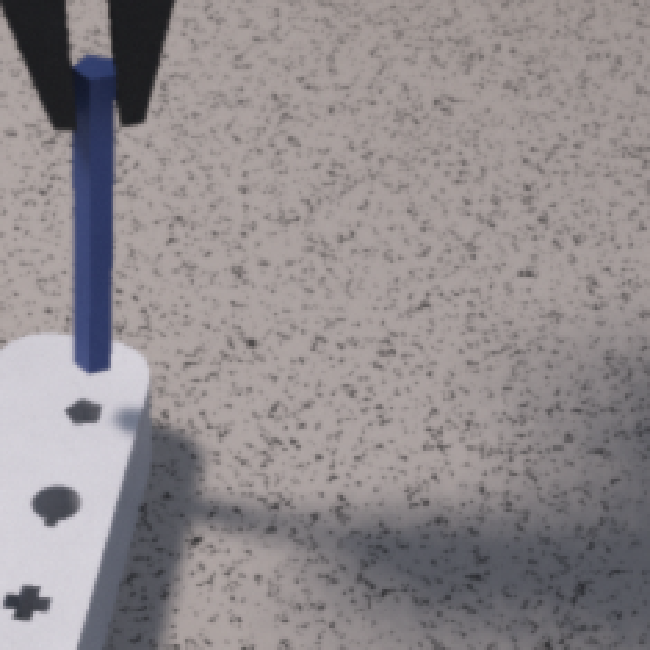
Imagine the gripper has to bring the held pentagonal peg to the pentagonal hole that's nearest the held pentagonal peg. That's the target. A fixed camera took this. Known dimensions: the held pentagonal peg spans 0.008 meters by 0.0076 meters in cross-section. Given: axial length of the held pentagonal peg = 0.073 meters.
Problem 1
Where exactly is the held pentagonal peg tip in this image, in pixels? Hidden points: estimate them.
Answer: (93, 361)
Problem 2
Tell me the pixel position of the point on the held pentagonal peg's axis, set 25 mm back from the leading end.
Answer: (94, 269)
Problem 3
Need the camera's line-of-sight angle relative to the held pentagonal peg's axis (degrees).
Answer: 47
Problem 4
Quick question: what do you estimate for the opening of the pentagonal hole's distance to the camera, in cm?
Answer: 41.8 cm
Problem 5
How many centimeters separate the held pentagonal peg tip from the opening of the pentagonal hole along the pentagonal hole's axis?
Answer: 1.49 cm
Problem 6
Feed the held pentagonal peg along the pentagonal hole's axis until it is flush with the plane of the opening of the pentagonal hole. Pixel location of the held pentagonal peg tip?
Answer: (96, 413)
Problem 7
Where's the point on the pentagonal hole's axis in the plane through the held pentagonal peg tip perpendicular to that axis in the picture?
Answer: (80, 359)
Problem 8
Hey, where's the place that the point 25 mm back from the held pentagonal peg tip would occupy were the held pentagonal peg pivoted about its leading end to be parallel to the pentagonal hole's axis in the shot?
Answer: (87, 267)
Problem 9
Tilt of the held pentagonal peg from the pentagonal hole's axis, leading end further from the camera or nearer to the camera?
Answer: further
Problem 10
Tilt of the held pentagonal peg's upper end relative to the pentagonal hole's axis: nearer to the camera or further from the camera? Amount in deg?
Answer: 2 degrees nearer
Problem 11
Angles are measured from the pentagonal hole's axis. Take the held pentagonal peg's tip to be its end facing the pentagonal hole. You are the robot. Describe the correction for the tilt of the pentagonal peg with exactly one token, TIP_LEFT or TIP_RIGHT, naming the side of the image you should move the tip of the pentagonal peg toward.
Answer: TIP_RIGHT
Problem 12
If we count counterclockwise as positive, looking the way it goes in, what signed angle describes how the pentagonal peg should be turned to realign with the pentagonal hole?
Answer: -16°
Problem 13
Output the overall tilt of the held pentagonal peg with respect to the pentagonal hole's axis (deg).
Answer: 3
